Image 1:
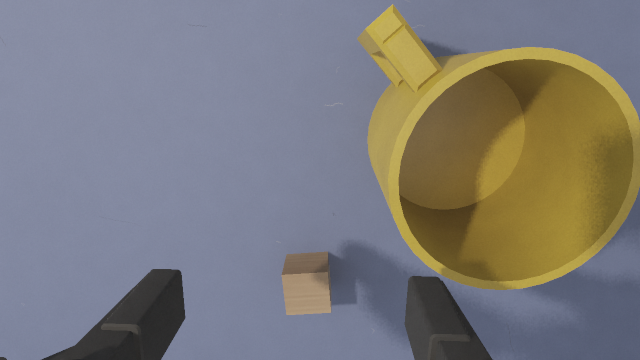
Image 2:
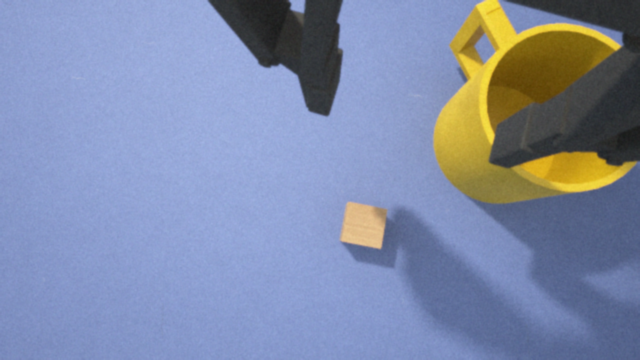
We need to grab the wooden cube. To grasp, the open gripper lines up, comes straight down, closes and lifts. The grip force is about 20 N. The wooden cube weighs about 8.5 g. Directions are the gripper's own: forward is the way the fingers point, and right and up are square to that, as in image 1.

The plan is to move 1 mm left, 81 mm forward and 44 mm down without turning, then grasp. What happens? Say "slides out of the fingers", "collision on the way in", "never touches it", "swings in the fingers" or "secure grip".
secure grip

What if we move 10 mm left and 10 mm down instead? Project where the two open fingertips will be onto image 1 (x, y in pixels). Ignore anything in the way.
(154, 320) and (371, 327)

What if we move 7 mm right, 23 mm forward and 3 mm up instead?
(223, 253) and (414, 259)

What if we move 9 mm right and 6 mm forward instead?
(218, 285) and (431, 291)

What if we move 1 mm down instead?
(184, 297) and (405, 304)

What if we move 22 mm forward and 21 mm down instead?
(209, 311) and (391, 317)
